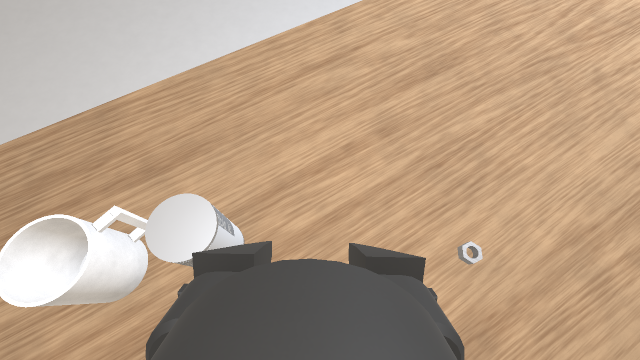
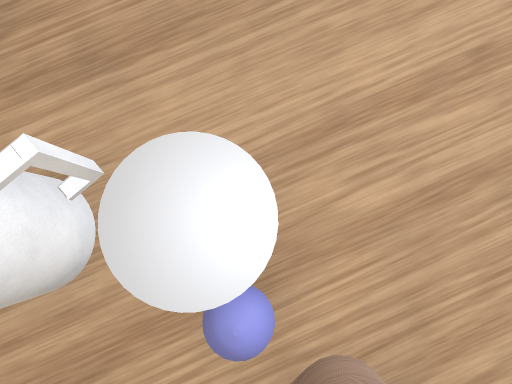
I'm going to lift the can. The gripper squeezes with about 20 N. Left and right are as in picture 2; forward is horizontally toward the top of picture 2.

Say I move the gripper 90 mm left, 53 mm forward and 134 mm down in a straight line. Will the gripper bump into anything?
Yes.
